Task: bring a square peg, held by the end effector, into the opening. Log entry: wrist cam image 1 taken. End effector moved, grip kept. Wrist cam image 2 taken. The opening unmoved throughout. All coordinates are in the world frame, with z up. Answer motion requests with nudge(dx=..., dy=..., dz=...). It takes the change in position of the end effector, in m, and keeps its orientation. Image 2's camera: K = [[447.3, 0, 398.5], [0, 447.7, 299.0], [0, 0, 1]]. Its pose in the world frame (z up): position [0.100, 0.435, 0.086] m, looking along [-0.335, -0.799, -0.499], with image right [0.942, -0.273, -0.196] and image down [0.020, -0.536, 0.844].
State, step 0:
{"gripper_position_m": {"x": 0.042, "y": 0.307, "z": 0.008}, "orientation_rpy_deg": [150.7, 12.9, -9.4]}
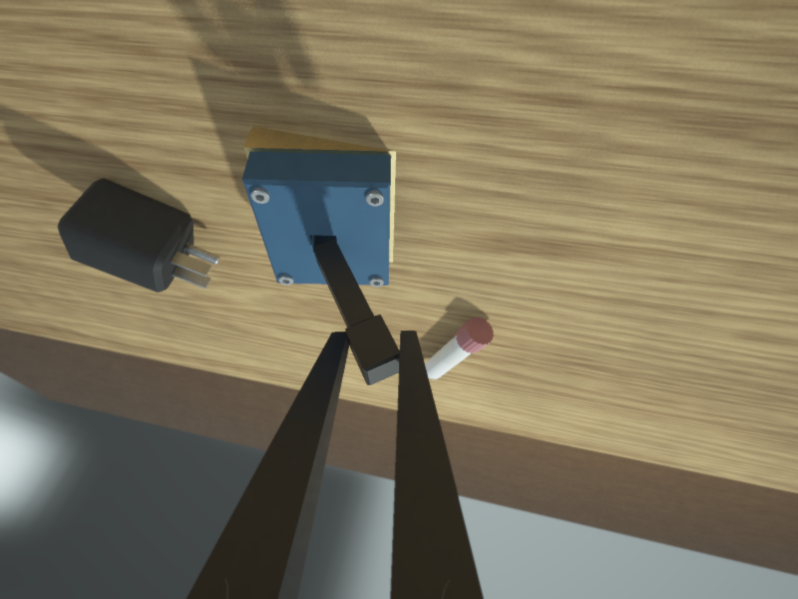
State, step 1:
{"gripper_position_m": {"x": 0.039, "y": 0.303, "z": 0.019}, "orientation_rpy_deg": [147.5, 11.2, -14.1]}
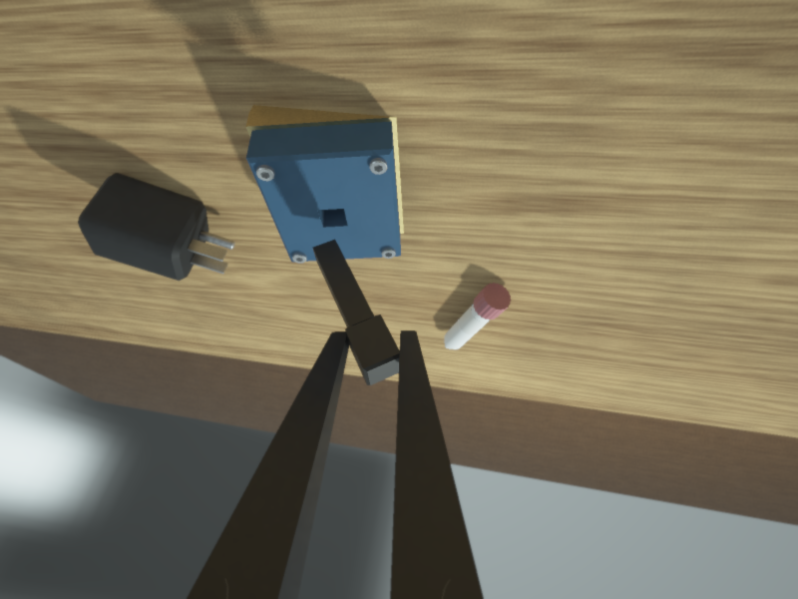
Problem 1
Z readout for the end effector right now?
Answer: 0.019 m
